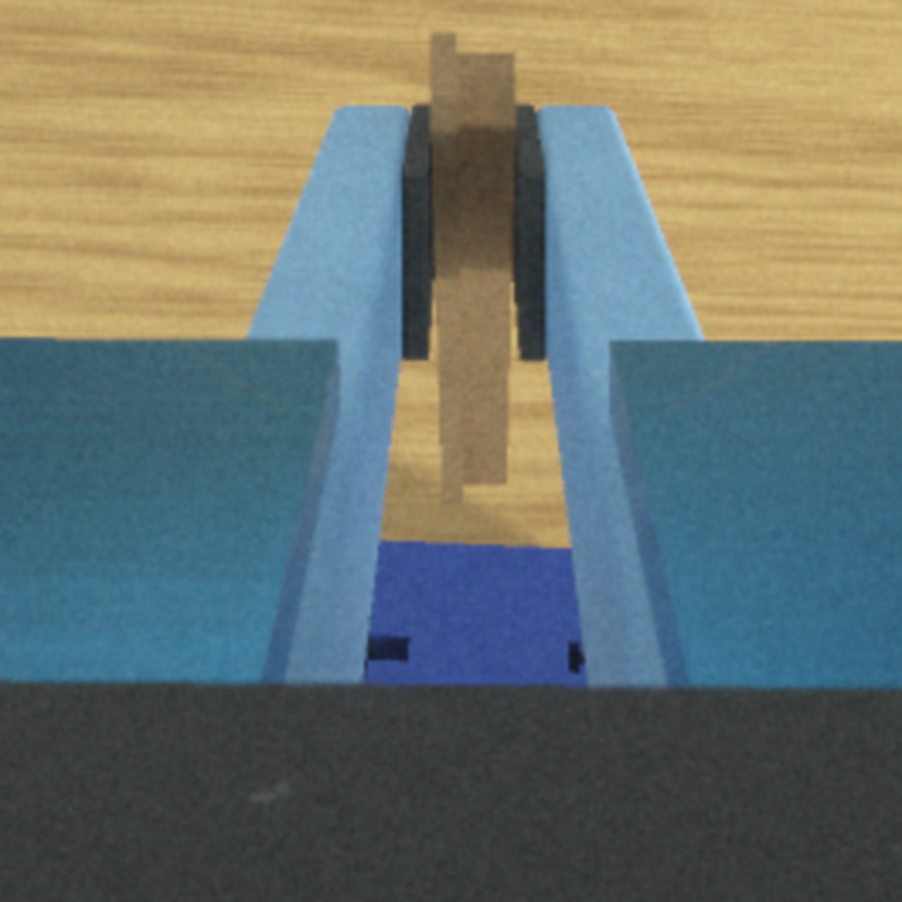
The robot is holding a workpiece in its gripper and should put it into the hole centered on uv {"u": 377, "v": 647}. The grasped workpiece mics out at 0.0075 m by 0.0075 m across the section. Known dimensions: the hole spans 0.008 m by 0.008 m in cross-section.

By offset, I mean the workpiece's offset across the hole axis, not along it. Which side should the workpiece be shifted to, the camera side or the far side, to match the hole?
The camera side, 6 mm.
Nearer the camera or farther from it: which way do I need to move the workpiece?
Nearer the camera.
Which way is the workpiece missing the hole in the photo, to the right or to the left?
It's missing it to the right.
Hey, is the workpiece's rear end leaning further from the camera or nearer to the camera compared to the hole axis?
Further
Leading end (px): (474, 474)
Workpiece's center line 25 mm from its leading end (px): (474, 349)
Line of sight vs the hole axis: 22°
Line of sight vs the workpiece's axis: 30°
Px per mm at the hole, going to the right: 7.9
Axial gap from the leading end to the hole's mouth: 32 mm
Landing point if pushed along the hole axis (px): (476, 591)
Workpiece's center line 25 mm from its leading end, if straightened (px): (472, 360)
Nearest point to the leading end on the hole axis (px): (363, 534)
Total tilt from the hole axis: 3°
